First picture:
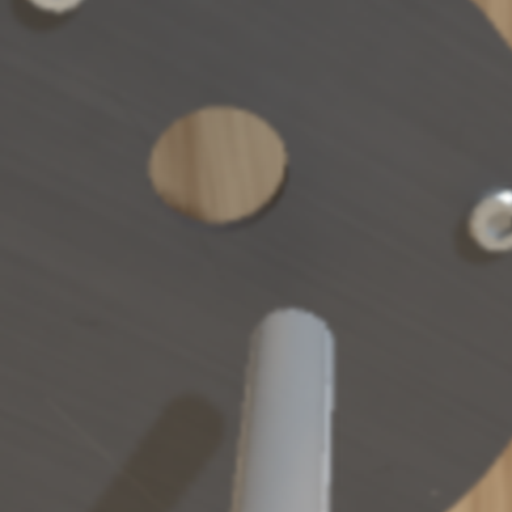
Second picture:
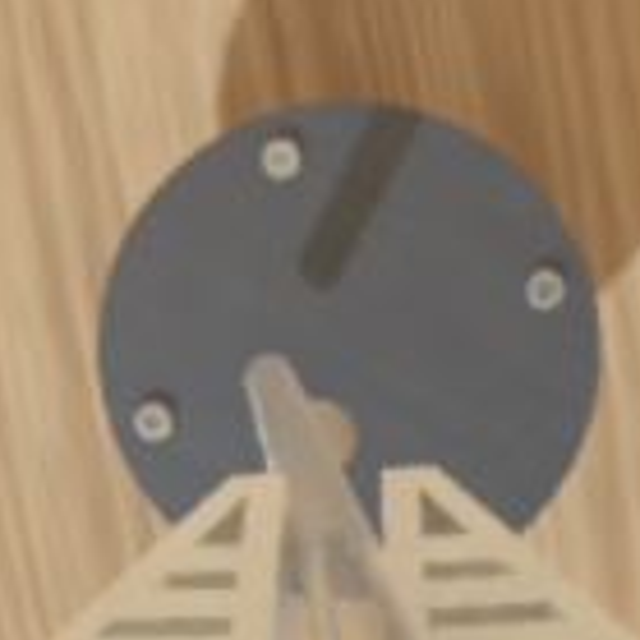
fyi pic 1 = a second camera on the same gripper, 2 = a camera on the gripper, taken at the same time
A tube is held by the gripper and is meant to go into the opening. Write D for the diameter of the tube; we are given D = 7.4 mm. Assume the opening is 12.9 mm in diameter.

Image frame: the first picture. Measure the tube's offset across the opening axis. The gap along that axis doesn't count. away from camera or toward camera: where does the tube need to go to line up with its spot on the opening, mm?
toward camera, 13.4 mm

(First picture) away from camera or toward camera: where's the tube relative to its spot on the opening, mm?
away from camera, 13.4 mm

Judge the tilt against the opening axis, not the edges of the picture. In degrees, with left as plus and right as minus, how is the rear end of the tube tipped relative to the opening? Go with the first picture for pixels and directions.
+8.5°

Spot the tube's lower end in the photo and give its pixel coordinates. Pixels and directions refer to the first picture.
[292, 344]

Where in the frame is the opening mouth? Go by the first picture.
[218, 171]

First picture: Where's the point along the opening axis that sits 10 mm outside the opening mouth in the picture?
[227, 217]

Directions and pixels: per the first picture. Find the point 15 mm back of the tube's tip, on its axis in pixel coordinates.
[285, 438]

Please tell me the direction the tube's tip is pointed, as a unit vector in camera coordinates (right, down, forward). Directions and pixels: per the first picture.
[0.12, -0.63, 0.77]

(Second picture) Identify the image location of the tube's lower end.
[269, 377]

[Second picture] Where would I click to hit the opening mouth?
[317, 438]

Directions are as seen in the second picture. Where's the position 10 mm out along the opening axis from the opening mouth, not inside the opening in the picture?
[313, 450]

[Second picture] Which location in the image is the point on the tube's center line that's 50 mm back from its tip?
[289, 431]

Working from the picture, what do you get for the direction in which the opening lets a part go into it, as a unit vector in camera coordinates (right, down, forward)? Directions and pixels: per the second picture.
[0.08, -0.06, 0.99]

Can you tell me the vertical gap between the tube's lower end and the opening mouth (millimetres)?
11.0 mm

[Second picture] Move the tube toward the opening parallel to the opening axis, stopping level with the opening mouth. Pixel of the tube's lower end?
[276, 367]

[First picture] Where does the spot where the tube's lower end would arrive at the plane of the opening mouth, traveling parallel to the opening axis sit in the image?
[278, 287]

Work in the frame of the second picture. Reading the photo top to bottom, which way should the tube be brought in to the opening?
Toward the bottom
